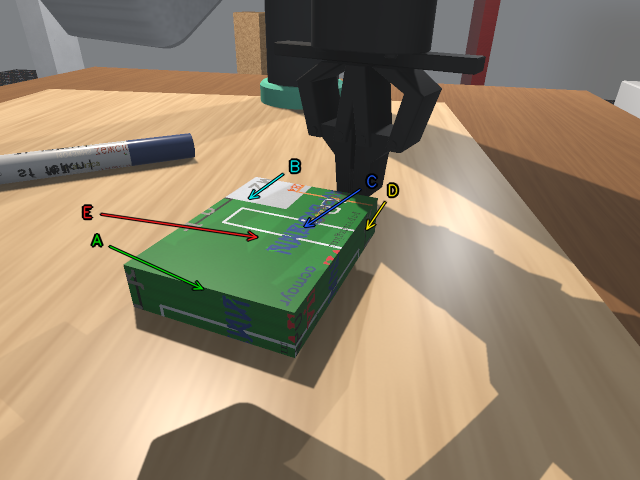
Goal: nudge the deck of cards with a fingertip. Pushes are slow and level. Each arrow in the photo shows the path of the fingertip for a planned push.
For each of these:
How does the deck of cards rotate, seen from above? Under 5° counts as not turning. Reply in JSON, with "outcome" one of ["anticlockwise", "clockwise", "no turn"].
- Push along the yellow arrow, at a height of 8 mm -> {"outcome": "clockwise"}
